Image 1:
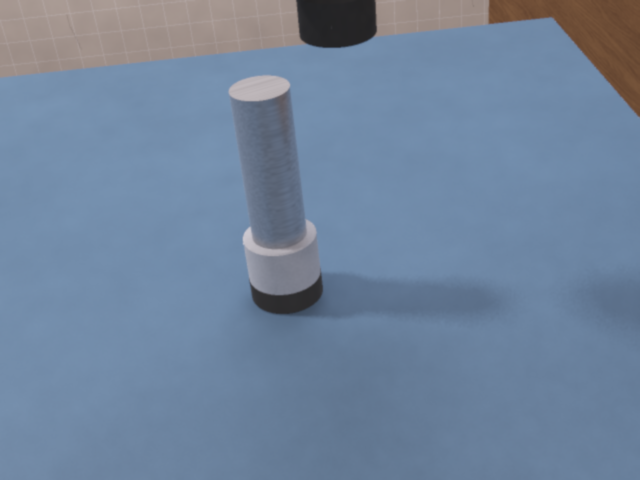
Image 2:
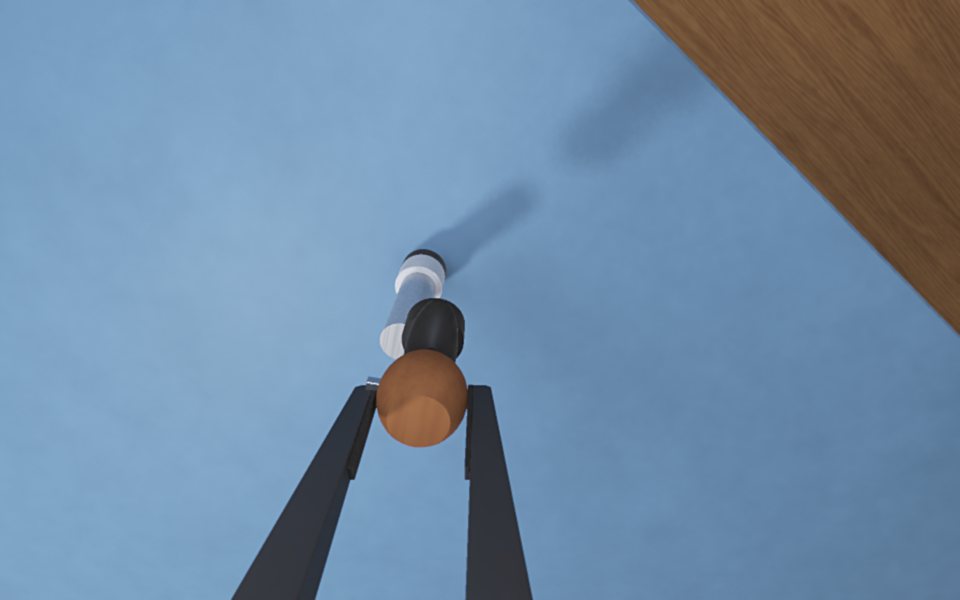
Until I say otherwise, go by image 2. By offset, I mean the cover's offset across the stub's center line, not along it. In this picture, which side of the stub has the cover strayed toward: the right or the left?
It has strayed toward the right.

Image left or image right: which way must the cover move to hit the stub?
Image left

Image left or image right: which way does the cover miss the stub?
Image right

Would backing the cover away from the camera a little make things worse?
No
